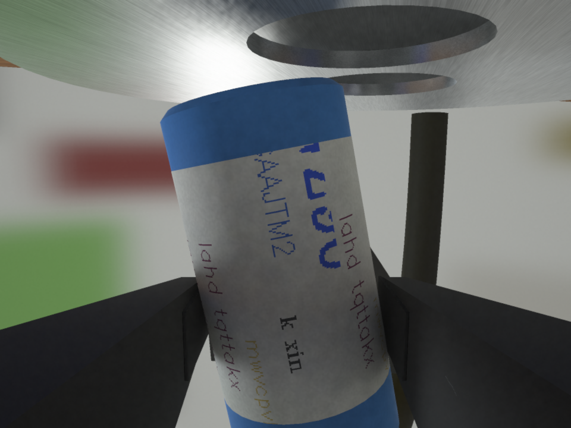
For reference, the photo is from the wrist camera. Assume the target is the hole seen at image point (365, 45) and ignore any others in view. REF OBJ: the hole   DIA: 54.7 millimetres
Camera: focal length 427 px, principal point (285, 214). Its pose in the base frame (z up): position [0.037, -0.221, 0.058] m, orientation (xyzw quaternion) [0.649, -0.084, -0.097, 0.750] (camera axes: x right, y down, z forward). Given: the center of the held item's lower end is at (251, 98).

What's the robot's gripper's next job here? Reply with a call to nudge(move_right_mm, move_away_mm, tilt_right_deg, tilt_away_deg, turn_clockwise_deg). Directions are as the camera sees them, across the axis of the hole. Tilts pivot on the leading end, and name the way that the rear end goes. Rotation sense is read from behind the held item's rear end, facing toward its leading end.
nudge(27.2, -4.8, -11, -1, 0)

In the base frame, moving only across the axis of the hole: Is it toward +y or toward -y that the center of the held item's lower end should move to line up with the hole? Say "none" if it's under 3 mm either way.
none

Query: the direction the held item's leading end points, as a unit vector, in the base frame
[-0.18, 0.05, -0.98]

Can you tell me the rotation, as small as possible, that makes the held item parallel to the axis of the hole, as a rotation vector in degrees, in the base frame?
[-3, -11, 0]
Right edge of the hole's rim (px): (486, 44)
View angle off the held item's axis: 82.7°

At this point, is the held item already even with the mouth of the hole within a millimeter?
No
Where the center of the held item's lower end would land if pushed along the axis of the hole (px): (250, 51)
